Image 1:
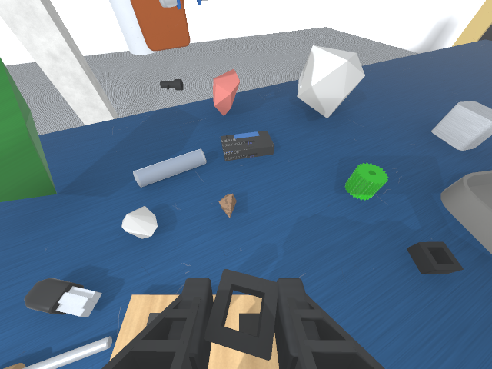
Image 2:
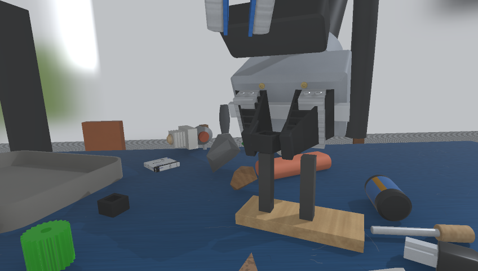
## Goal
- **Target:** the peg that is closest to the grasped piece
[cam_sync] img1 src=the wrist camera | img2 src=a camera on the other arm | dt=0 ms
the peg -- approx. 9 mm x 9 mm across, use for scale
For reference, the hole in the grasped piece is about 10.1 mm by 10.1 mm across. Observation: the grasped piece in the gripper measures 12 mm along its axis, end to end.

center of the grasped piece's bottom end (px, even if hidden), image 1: (244,311)
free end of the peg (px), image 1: (252,330)
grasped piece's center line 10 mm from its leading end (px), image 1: (244,309)
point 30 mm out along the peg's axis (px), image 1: (259,331)
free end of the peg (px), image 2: (266,152)
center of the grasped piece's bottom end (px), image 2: (267,149)
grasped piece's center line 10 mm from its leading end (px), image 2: (267,135)
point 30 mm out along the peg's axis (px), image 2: (266,110)
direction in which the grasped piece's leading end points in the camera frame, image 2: [0.02, 0.98, 0.20]
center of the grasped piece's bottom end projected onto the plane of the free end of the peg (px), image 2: (267,154)
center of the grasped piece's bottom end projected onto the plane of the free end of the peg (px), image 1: (244,312)
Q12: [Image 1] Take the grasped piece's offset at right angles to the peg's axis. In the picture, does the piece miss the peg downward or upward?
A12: It misses upward in the picture.
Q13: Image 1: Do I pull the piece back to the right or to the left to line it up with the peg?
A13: right
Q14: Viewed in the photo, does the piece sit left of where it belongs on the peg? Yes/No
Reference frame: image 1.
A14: Yes
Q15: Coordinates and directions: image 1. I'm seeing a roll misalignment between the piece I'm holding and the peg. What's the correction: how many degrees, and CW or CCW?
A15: 13° CCW
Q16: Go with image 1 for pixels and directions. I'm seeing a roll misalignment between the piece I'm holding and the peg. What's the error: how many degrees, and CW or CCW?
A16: 13° CW
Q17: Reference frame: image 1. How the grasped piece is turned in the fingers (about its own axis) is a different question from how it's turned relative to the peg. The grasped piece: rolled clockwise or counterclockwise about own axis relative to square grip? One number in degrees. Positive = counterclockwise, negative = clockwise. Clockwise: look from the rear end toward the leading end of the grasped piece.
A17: -13
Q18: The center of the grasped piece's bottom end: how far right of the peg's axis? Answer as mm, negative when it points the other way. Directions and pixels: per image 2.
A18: +1
